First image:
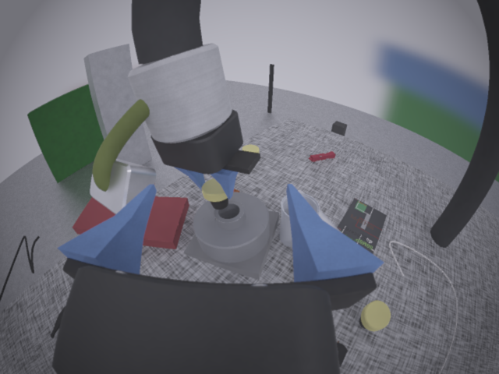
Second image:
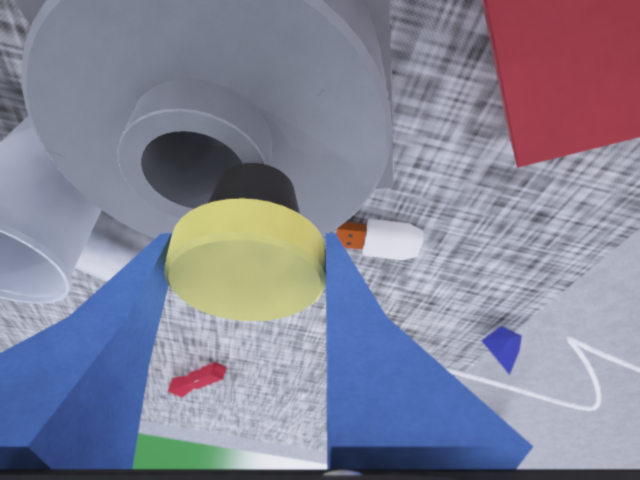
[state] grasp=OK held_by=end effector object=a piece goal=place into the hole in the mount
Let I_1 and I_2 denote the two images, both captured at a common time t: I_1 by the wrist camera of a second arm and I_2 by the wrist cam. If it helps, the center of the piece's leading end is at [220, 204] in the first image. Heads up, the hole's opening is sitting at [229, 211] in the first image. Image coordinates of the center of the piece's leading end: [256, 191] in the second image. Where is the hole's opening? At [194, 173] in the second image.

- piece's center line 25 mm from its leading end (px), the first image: [216, 186]
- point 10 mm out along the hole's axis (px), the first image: [227, 204]
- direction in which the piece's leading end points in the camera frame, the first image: [0.08, 0.81, 0.58]
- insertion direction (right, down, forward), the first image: [0.09, 0.78, 0.61]
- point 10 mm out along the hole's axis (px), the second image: [186, 204]
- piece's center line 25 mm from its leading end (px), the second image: [246, 280]
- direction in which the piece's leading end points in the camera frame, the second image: [-0.01, -0.79, 0.61]
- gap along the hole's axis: 1.4 mm
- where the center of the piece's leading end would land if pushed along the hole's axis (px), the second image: [256, 187]
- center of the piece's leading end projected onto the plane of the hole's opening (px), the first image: [220, 205]

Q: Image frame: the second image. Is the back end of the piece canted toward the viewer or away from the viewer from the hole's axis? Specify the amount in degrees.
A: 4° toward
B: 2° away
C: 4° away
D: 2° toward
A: B

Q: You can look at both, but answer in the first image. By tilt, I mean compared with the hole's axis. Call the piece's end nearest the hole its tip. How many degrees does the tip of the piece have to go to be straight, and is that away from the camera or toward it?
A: 2°, away from the camera

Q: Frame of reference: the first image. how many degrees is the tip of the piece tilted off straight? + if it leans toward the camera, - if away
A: +2°
